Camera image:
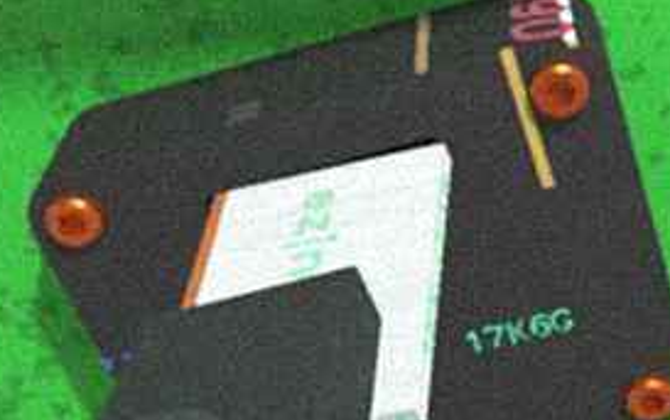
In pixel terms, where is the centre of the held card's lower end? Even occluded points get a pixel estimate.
(331, 176)

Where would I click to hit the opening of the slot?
(323, 185)

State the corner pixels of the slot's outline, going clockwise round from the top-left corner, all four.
(200, 201), (435, 138), (446, 170), (215, 231)

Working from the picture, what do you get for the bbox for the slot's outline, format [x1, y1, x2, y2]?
[200, 138, 446, 231]

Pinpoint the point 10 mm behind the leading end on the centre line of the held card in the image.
(317, 247)

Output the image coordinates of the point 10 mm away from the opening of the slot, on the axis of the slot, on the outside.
(314, 238)

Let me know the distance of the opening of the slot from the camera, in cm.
13.7 cm

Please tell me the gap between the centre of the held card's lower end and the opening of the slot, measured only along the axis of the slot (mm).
7

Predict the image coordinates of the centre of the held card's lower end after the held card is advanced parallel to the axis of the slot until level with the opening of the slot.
(337, 142)

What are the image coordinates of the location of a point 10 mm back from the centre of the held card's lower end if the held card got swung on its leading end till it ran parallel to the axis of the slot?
(323, 233)

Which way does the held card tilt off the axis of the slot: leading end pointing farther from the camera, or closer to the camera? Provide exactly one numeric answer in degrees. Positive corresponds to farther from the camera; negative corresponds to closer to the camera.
-10

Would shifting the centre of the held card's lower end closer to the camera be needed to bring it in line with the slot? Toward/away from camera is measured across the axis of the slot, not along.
no

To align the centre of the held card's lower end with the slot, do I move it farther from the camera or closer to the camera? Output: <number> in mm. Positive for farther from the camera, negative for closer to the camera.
5

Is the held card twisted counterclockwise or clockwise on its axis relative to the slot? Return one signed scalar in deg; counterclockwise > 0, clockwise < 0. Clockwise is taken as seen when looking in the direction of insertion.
1
